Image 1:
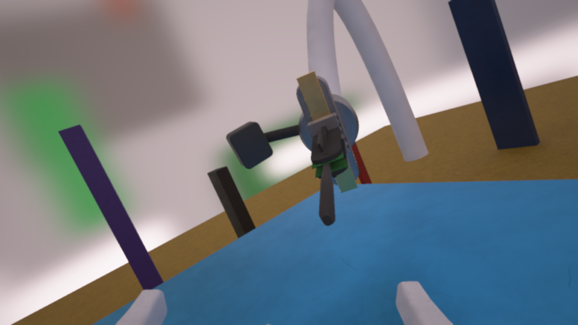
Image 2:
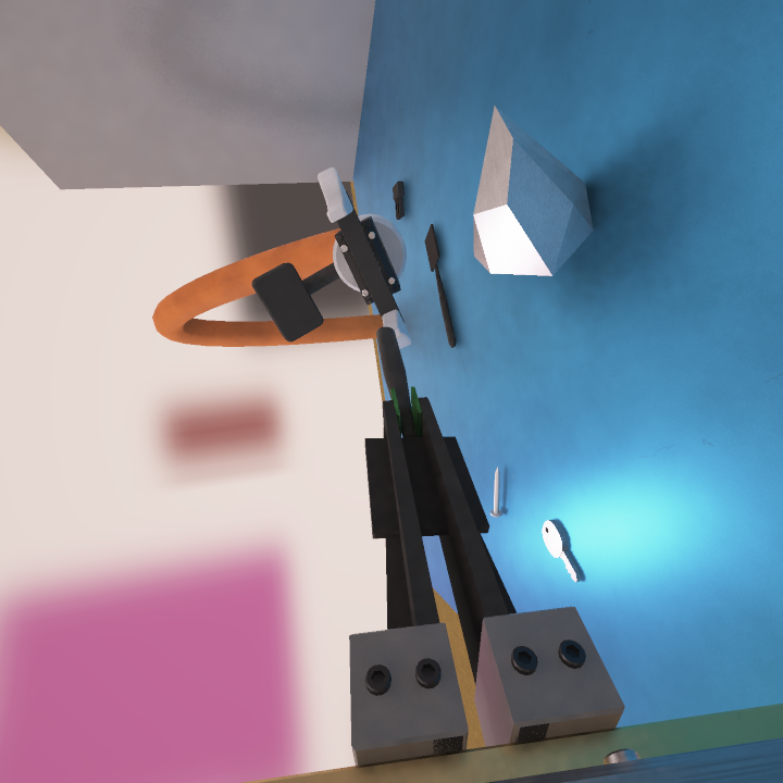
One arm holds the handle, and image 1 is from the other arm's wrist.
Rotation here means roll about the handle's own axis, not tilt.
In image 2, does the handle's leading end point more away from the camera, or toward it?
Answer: Away

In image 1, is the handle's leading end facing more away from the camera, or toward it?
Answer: Toward
